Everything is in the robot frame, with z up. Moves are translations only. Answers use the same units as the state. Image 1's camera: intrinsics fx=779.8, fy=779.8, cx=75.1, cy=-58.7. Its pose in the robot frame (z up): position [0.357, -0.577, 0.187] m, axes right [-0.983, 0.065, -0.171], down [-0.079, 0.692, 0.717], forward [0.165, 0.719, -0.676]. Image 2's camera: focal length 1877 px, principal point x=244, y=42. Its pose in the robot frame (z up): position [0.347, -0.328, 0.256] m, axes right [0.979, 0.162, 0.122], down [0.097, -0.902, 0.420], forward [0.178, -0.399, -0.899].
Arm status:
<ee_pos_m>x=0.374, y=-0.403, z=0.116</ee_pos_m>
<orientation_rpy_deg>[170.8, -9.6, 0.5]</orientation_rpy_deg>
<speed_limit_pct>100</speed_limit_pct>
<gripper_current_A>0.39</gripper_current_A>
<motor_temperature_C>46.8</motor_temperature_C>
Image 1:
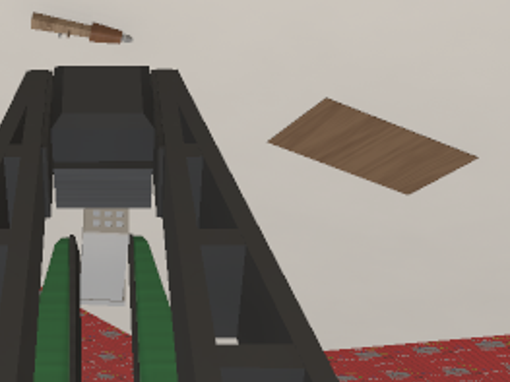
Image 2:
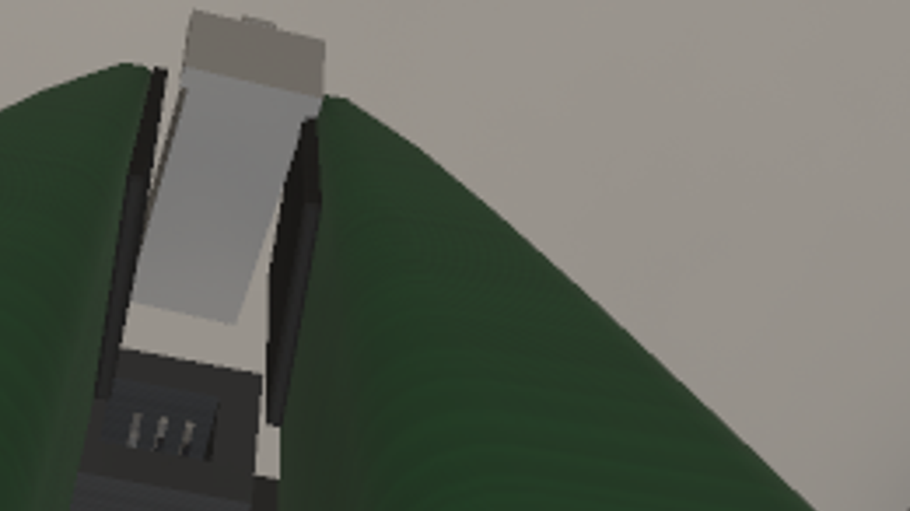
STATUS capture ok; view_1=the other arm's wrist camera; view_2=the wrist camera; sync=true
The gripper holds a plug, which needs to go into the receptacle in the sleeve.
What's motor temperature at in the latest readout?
46.8 C
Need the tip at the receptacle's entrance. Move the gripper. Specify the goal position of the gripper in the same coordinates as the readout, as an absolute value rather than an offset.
x=0.374, y=-0.419, z=0.114
